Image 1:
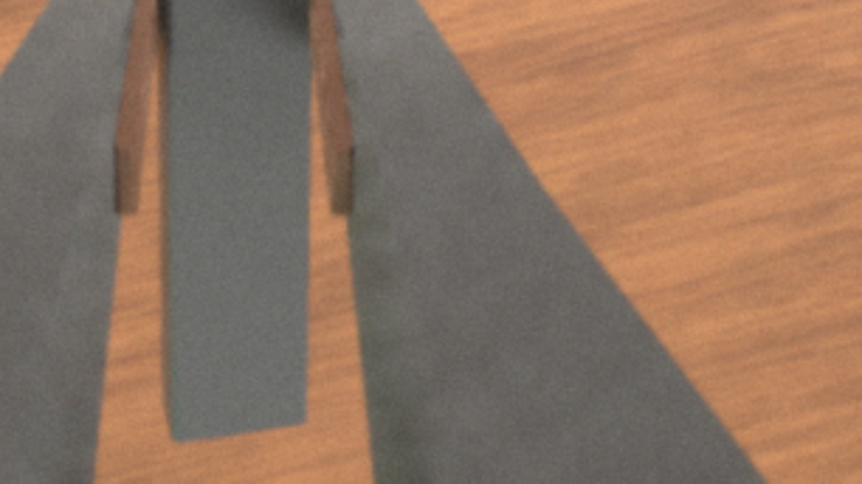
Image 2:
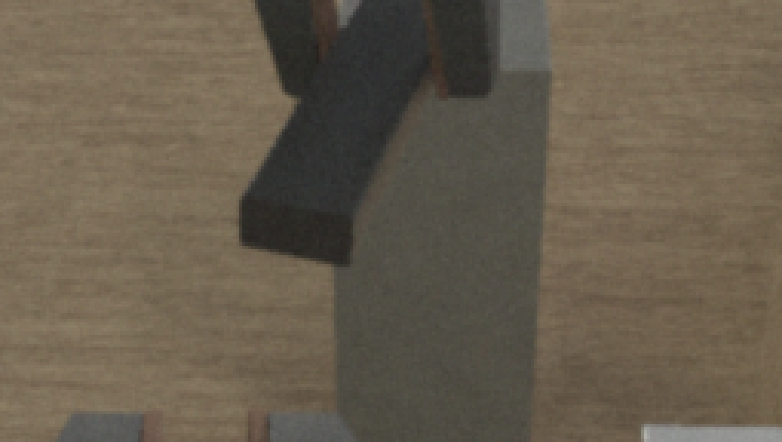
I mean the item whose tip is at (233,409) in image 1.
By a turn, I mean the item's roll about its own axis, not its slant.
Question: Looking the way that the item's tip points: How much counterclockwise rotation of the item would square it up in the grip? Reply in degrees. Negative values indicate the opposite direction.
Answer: -12
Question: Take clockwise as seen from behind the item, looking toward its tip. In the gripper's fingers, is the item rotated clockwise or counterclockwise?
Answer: counterclockwise
